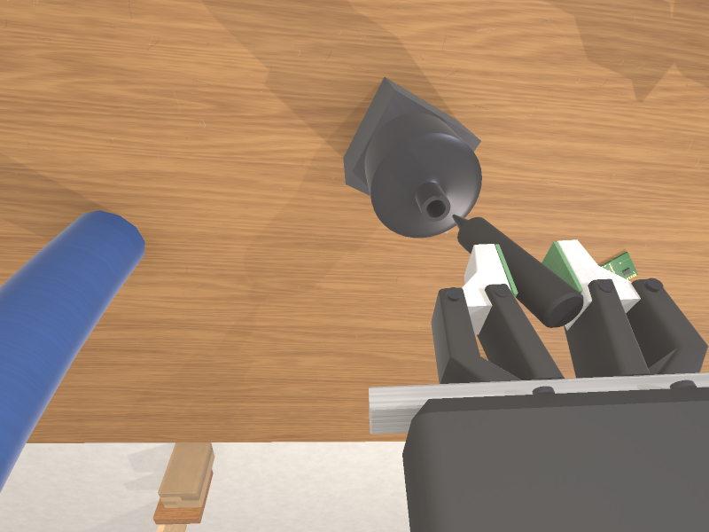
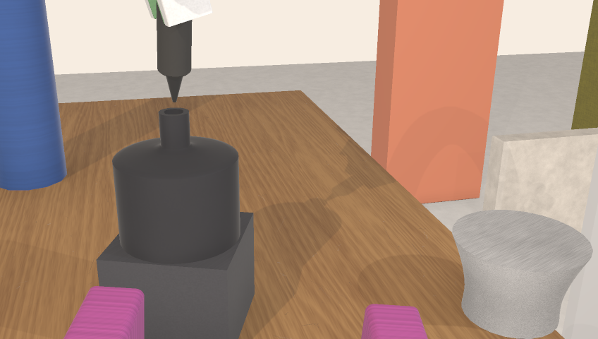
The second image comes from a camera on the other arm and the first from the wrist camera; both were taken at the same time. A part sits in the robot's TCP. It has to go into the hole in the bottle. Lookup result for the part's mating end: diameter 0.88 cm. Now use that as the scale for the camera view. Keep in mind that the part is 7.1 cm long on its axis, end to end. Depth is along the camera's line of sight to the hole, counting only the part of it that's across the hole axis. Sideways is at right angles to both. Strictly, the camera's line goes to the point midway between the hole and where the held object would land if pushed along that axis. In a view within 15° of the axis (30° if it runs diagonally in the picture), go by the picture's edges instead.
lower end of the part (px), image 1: (453, 215)
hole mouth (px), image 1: (436, 208)
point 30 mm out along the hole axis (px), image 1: (453, 240)
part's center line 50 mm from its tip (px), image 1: (522, 275)
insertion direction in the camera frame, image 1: [-0.05, -0.58, 0.81]
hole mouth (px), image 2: (173, 111)
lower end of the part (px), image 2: (174, 101)
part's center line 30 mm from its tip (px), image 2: (174, 40)
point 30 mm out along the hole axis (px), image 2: (170, 48)
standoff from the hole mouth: 6.8 mm
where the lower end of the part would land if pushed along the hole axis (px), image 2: (175, 115)
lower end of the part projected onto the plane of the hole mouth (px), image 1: (449, 209)
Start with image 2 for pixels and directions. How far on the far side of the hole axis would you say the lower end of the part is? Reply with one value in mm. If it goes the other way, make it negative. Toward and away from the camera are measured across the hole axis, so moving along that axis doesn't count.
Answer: -7.0
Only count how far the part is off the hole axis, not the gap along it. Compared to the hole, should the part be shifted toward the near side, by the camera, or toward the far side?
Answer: Toward the far side, 7.0 mm.
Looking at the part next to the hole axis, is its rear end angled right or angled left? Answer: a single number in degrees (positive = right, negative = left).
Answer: 3
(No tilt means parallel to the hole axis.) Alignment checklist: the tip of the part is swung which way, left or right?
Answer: left
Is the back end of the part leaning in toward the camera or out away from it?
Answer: toward
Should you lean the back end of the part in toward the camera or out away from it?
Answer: away
